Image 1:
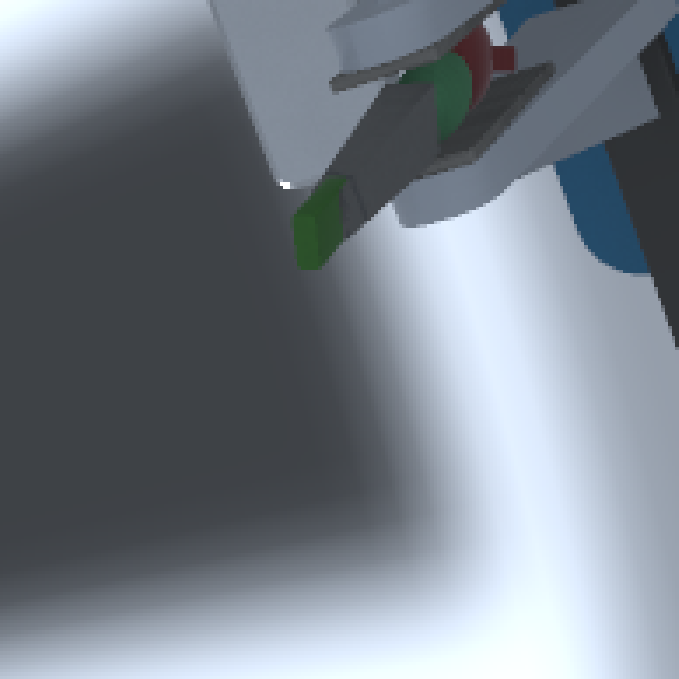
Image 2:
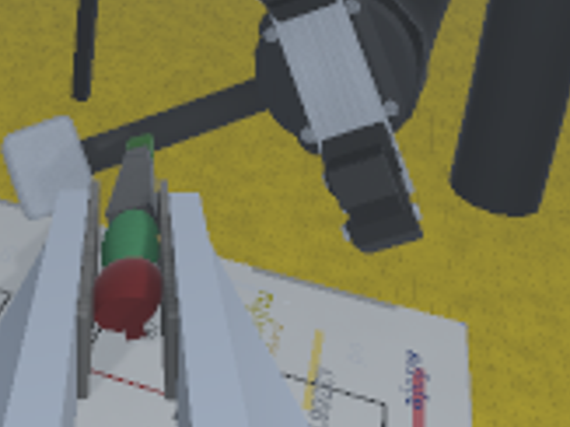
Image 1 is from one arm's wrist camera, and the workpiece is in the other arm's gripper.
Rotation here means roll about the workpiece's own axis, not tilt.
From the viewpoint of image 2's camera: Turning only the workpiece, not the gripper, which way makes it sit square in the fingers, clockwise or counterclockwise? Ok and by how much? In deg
Clockwise, 17°
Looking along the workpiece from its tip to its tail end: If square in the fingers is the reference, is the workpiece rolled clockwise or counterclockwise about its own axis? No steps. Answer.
Clockwise
